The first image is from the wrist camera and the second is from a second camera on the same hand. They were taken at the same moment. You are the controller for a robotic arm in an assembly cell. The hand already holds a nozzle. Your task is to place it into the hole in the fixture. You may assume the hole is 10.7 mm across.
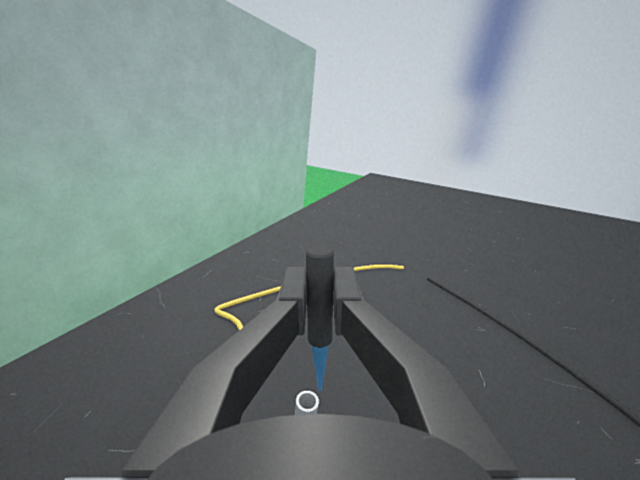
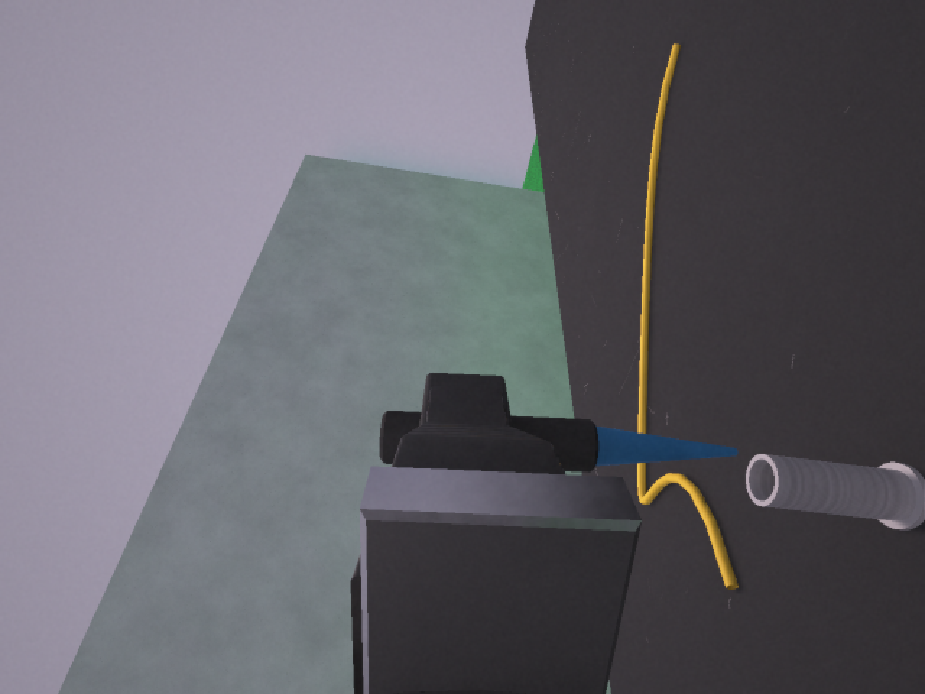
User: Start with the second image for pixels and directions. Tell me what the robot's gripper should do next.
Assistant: Tilt the nozzle's rear end 4.2° toward the top of the picture and 4.9° to the near side, pivoting on its leading end. Shift the nozzle 6.3 mm toward the bottom of the picture and 2.4 mm to the far side. Then guide it straight in.
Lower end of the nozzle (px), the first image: (320, 389)
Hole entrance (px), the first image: (307, 400)
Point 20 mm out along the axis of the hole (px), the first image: (310, 377)
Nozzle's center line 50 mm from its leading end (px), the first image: (320, 320)
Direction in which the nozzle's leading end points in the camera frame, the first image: [0.00, 0.93, 0.38]
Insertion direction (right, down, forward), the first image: [-0.11, 0.91, 0.41]
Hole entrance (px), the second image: (761, 479)
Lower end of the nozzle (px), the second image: (735, 452)
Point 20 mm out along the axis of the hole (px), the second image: (688, 471)
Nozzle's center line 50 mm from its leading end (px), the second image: (542, 443)
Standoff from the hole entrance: 8.9 mm
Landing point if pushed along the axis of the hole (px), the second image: (768, 455)
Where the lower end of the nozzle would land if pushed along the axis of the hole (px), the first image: (318, 399)
